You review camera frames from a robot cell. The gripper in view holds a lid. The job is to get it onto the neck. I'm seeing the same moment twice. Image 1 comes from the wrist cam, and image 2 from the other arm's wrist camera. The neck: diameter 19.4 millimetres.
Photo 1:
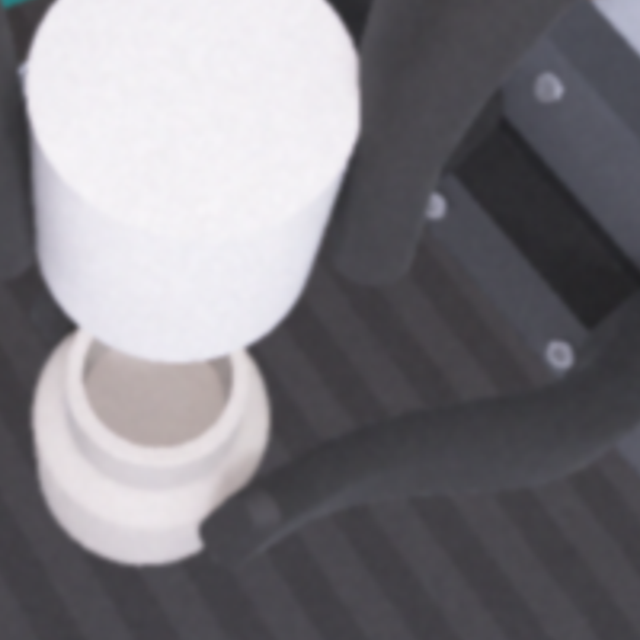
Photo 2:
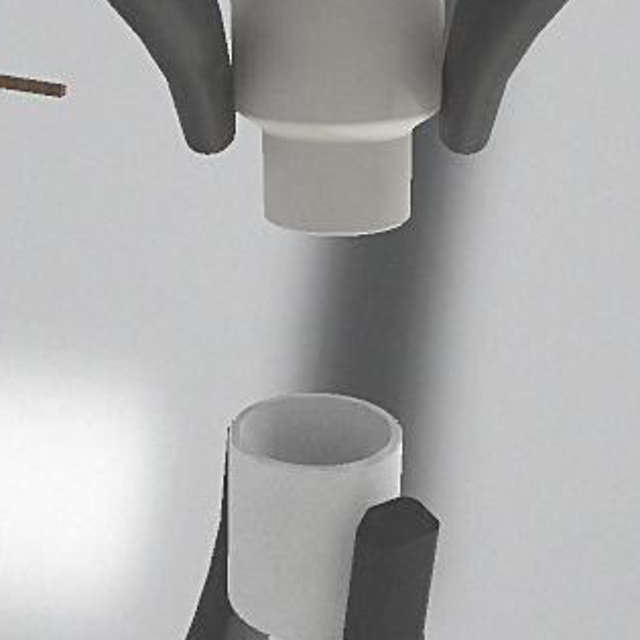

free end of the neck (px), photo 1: [158, 375]
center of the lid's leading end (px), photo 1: [174, 232]
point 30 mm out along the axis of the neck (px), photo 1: [174, 271]
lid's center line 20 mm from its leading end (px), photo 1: [190, 119]
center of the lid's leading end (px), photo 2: [316, 428]
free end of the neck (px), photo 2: [336, 215]
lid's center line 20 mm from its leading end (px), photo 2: [312, 556]
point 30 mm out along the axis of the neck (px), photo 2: [336, 421]
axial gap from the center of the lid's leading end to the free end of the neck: 30.0 mm
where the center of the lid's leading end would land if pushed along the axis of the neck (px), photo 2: [314, 220]
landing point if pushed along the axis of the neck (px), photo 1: [158, 342]
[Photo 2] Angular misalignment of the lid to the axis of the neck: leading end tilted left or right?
right
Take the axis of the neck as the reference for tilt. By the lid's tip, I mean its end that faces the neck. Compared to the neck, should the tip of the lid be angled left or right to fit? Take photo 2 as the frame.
Left.
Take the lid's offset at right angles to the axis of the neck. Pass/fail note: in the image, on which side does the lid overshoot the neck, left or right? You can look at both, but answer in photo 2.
Left
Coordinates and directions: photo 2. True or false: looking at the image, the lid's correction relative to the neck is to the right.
True
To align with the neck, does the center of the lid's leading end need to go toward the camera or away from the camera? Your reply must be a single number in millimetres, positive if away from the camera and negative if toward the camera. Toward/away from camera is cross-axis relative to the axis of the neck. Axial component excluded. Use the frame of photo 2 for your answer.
2.2
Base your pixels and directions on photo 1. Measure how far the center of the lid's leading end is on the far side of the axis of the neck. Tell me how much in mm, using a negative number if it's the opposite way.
3.6
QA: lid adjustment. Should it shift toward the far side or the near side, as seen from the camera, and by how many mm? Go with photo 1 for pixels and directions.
Near side, 3.6 mm
